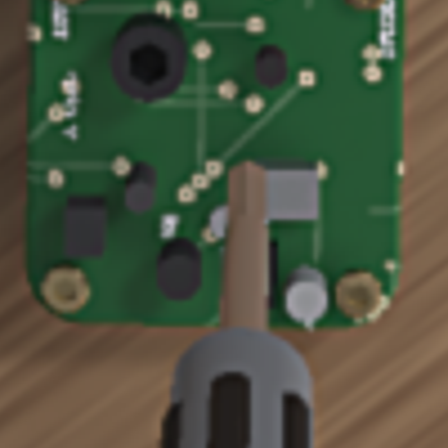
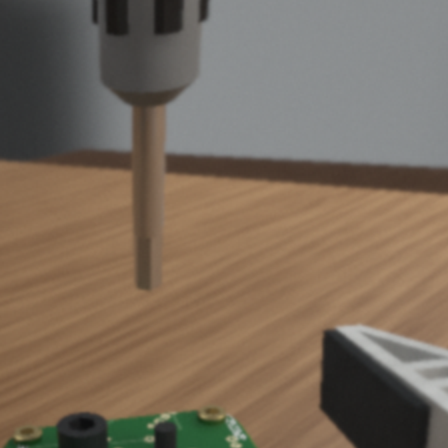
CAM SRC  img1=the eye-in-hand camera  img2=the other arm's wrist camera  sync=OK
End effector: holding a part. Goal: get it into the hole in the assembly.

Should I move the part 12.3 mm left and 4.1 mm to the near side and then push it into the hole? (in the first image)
No. Tilt the part's back end 15 degrees to the near side, pivoting on its tip. Then make that move, and push it straight in.
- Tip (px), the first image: (247, 178)
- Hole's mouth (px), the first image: (148, 64)
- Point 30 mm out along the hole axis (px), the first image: (138, 144)
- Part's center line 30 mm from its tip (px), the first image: (242, 361)
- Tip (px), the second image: (147, 284)
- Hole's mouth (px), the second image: (81, 424)
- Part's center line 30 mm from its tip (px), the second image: (149, 103)
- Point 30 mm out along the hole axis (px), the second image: (71, 269)
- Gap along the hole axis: 27.4 mm
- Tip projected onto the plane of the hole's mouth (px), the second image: (150, 428)
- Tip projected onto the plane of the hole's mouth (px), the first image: (244, 101)
